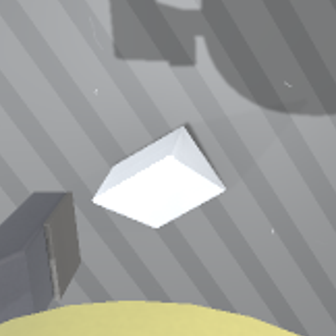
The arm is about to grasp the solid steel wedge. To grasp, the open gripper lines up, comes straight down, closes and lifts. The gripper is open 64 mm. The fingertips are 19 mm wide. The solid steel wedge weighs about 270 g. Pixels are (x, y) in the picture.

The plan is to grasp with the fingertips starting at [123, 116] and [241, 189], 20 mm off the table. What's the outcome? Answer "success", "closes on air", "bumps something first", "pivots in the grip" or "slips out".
pivots in the grip
